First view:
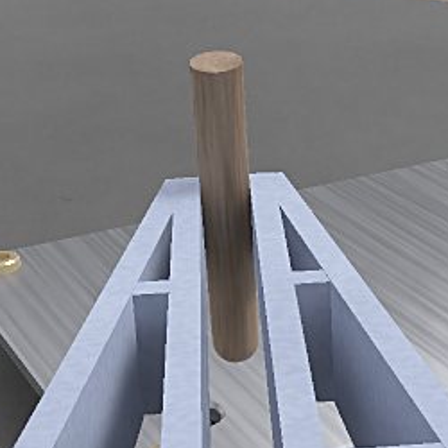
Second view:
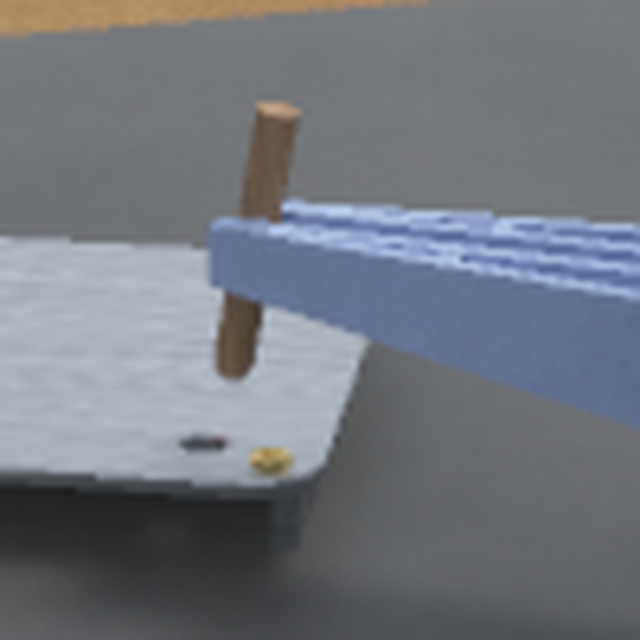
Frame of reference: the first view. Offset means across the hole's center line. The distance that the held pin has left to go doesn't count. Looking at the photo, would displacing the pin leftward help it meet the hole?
Yes
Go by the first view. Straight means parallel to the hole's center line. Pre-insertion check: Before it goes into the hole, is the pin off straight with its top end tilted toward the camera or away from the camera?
Its top end is tilted 8.9° toward the camera.
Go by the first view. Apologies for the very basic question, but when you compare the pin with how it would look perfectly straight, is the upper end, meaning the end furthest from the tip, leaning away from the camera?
No
